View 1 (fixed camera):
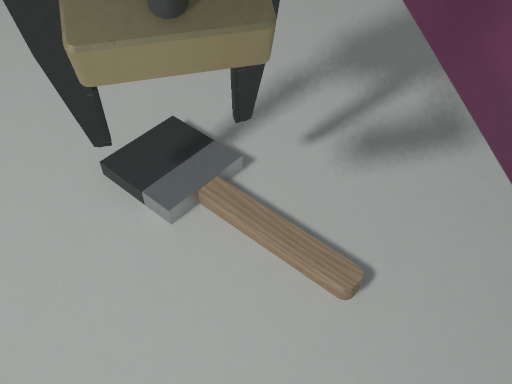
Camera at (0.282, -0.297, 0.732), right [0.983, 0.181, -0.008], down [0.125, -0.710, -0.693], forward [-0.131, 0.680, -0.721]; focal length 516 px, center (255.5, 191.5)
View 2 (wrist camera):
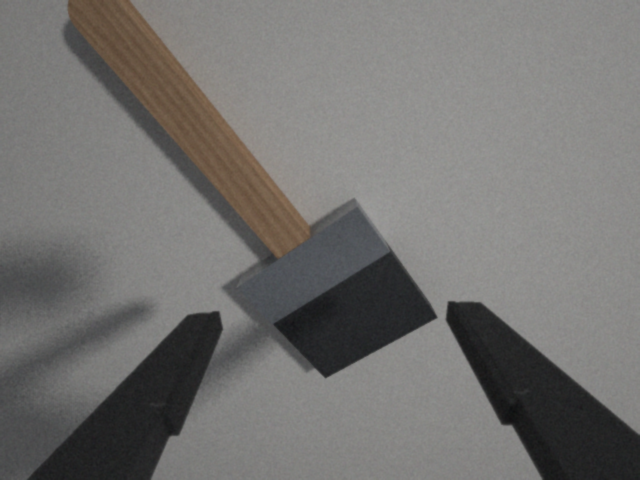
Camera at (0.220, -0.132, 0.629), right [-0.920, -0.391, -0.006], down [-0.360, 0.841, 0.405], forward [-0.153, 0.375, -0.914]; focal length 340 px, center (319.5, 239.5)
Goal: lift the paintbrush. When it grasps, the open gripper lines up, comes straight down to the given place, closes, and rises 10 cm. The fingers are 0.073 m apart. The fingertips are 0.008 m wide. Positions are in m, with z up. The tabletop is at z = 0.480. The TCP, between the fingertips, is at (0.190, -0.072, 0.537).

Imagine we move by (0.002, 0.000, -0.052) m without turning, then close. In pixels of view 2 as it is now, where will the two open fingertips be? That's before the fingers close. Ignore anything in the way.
(247, 248) and (404, 241)

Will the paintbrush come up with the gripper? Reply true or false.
true

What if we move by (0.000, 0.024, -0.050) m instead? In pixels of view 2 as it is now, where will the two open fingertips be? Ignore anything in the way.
(235, 293) and (385, 286)

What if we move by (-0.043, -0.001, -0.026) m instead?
(339, 313) and (517, 306)

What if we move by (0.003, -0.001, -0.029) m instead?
(235, 270) and (417, 262)

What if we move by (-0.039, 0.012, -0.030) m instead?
(318, 325) and (485, 318)

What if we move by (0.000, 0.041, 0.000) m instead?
(190, 402) and (386, 395)

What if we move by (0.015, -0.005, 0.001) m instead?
(178, 294) and (412, 284)

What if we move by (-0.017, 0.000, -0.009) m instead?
(273, 318) and (477, 309)
